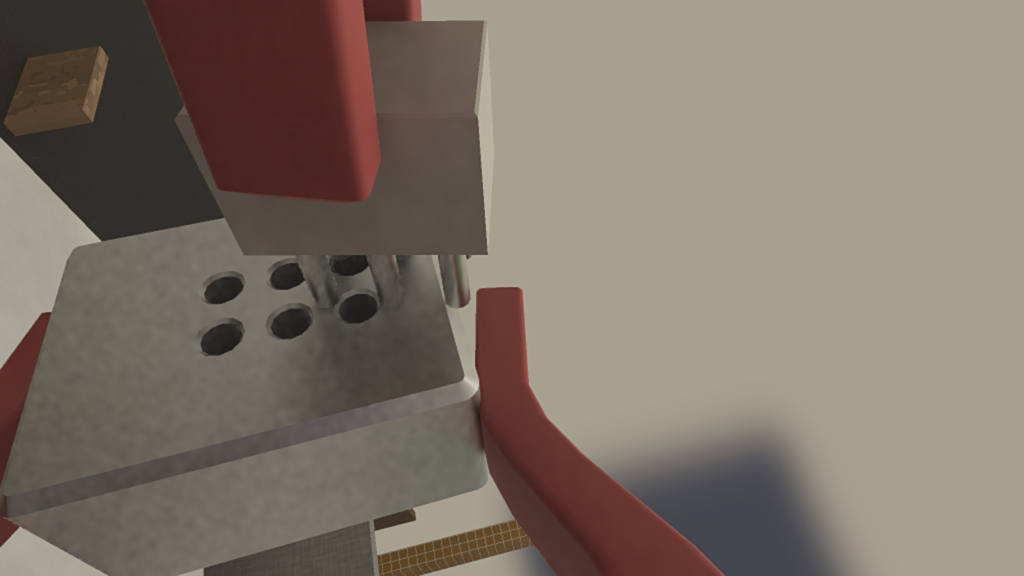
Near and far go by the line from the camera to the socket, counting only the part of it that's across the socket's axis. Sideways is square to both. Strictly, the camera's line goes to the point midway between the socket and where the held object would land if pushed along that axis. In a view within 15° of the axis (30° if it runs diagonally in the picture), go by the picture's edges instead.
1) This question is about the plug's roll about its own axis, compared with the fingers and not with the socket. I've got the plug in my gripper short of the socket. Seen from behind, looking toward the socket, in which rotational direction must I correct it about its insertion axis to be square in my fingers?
Clockwise
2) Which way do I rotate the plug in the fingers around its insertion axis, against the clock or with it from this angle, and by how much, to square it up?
With the clock, 2°
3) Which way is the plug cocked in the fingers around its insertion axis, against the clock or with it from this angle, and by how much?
Against the clock, 2°
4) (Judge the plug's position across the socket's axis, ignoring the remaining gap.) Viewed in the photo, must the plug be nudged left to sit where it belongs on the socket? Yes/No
Yes
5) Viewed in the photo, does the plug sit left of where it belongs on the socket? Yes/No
No
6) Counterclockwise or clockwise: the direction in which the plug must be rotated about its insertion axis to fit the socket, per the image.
counterclockwise
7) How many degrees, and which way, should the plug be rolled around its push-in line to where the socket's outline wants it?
17° counterclockwise.
